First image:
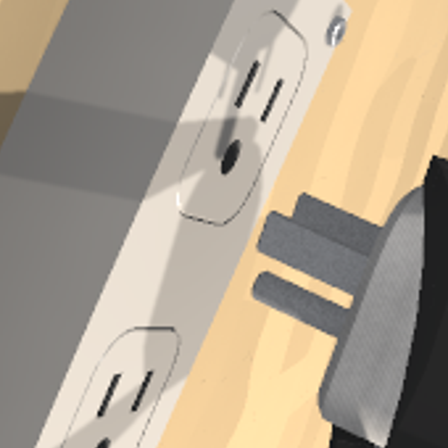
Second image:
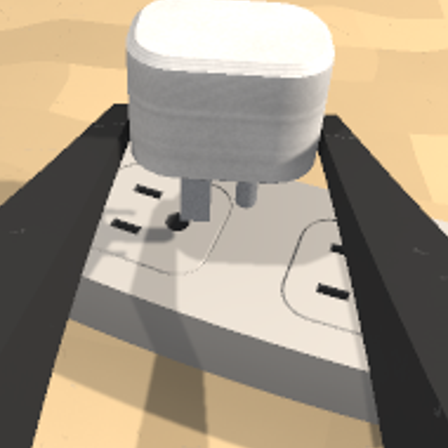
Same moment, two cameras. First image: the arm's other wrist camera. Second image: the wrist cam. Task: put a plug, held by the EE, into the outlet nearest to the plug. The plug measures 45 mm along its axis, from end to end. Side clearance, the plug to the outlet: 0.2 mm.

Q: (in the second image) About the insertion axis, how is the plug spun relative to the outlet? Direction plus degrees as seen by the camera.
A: CCW 19°
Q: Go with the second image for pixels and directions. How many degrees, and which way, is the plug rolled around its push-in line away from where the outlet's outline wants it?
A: 19° counterclockwise.
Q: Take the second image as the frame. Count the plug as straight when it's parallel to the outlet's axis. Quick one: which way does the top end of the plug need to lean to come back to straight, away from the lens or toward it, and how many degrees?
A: Toward the lens, 2°
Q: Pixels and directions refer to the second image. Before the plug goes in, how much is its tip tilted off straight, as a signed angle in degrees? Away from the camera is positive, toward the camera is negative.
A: -2°
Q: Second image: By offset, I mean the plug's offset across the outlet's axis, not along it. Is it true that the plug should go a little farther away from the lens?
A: Yes
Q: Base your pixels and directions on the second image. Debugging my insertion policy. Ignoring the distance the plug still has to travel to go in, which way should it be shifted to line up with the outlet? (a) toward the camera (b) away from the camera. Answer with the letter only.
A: b
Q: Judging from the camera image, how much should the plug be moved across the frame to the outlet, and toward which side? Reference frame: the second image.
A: 15.1 mm toward the left
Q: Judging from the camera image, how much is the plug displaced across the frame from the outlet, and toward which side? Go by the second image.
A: 15.1 mm toward the right
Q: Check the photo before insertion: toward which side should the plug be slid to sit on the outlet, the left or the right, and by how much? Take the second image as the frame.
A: The left, 15.1 mm
